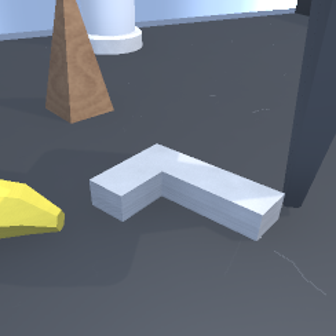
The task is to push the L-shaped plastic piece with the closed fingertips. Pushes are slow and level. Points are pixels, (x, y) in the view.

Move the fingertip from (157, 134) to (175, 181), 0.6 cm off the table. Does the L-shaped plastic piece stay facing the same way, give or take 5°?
No
